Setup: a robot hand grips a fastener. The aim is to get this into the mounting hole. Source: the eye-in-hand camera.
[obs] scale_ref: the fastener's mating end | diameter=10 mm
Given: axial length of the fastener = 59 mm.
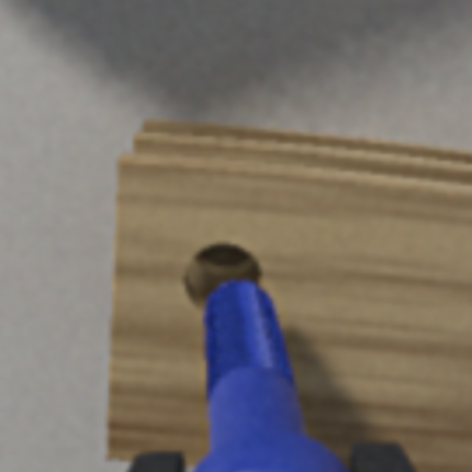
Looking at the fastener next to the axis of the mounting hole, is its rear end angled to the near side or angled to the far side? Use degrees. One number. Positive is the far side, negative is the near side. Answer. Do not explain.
-0.5
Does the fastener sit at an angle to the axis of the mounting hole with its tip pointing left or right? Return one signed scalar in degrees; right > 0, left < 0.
-3.0
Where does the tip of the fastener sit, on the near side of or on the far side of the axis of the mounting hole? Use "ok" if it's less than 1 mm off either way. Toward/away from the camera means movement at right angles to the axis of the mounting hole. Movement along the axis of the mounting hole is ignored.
Far side
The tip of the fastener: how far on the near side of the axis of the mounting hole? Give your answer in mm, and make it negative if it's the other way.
-2
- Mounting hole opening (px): (223, 280)
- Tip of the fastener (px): (239, 313)
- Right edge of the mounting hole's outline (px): (262, 282)
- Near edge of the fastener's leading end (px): (240, 280)
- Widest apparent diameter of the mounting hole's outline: 79 px
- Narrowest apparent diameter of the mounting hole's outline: 74 px
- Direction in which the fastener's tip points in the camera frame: [0.03, -0.42, 0.91]
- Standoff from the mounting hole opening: 8 mm
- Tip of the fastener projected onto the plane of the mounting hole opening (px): (239, 295)
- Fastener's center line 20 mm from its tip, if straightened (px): (239, 371)
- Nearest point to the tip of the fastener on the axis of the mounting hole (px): (222, 298)
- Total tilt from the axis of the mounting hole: 3.1 degrees
